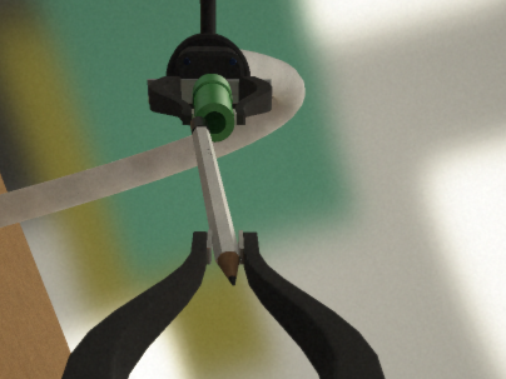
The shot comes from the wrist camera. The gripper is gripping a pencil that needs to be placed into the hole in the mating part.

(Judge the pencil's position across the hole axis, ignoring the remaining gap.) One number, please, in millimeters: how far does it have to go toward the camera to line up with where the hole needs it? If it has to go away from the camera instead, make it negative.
-1 mm
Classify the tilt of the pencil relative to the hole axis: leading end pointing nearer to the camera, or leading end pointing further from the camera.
Nearer
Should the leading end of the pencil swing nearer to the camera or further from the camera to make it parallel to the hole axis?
Further
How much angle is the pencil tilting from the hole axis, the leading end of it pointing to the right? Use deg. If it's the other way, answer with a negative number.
-4.6
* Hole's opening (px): (214,122)
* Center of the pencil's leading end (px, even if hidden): (198,123)
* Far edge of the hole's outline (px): (215,134)
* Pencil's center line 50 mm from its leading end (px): (208,167)
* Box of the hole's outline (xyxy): [203, 111, 226, 134]
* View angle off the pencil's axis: 23.7°
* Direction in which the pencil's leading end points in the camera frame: [-0.15, -0.59, 0.79]
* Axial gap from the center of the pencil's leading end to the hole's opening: 4 mm
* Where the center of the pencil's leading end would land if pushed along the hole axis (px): (198,121)
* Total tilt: 7.5°
